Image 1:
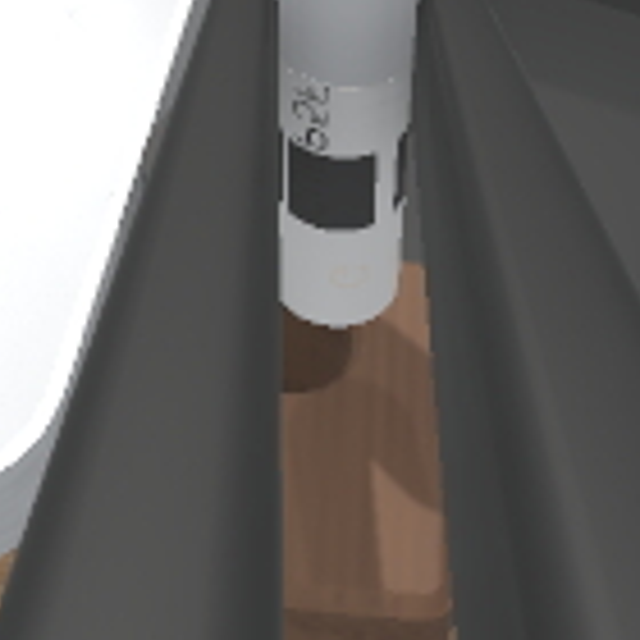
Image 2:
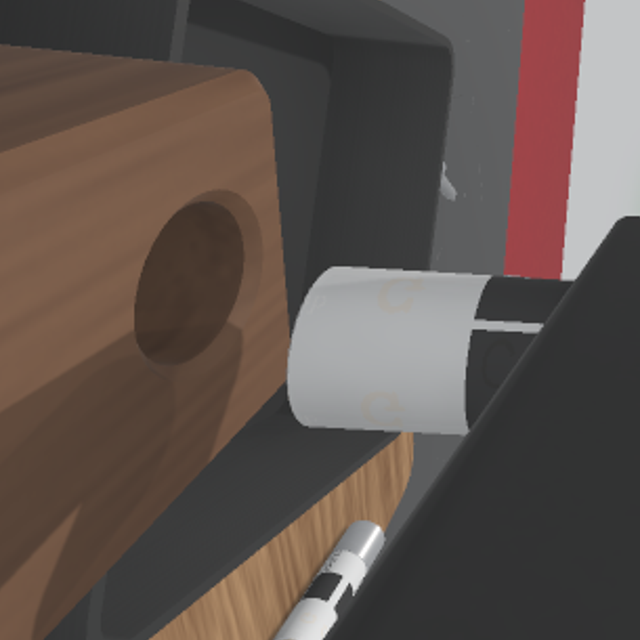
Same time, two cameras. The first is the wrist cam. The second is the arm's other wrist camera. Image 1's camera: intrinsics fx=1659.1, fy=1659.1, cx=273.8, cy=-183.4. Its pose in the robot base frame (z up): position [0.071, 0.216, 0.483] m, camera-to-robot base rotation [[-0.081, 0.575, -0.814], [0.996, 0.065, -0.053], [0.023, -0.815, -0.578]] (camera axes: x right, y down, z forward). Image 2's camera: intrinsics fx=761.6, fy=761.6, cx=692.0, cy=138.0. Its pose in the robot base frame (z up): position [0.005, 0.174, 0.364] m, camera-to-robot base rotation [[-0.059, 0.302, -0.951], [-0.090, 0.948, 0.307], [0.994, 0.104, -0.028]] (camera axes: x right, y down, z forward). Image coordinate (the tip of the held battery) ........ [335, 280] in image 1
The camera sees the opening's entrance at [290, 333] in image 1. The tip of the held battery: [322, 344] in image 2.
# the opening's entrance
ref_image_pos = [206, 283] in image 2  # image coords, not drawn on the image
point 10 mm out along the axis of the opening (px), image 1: [293, 279]
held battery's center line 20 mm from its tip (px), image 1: [341, 150]
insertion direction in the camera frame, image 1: [-0.02, 0.82, 0.58]
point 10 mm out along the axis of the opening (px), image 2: [313, 295]
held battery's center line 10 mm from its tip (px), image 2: [431, 350]
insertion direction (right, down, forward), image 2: [-0.99, -0.10, 0.03]
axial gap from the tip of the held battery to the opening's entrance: 11 mm
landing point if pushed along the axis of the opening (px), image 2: [210, 331]
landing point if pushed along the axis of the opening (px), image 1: [331, 338]
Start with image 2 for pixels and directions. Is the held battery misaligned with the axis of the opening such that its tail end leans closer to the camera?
no
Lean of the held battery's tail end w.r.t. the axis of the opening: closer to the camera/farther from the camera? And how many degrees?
2 deg farther
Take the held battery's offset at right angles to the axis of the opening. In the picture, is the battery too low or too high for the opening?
It's too low in the picture.
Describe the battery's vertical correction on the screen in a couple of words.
Move it up
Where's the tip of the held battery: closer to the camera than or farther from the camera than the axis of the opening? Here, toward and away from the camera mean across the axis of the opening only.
farther
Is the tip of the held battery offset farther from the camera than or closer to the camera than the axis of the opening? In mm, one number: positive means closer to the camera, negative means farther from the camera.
-3
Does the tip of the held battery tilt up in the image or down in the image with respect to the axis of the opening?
down
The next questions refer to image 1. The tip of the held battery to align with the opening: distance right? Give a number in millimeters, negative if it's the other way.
-5
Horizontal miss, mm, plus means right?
5 mm
